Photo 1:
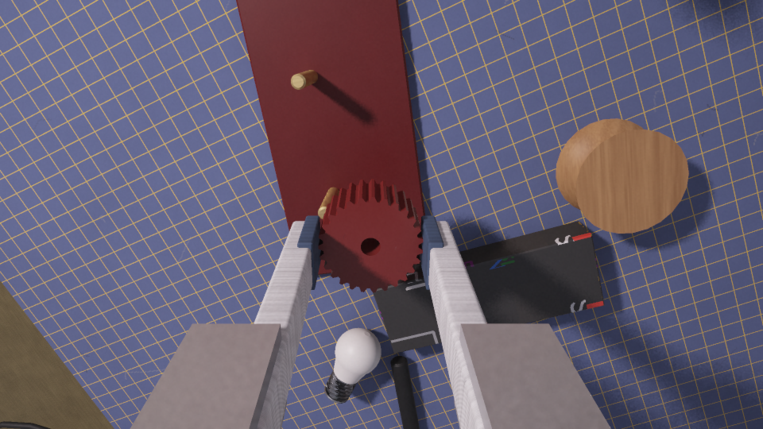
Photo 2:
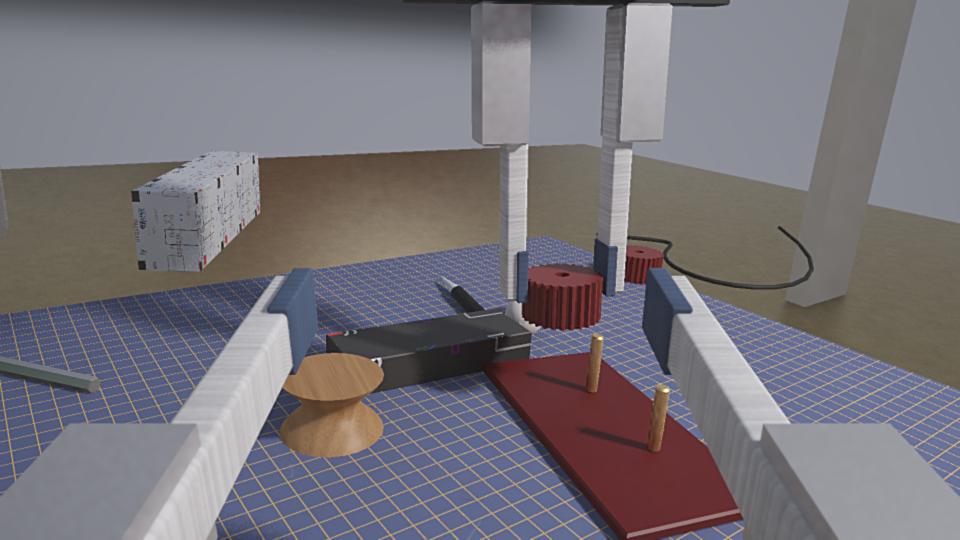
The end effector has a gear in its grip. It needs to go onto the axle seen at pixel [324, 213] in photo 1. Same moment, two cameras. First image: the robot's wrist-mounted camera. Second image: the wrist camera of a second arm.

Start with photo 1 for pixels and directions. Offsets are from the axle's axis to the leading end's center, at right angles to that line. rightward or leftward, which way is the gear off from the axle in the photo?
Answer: rightward

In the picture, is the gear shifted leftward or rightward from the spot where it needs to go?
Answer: It's shifted rightward.

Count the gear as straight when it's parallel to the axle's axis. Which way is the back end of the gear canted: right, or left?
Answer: It's canted right.
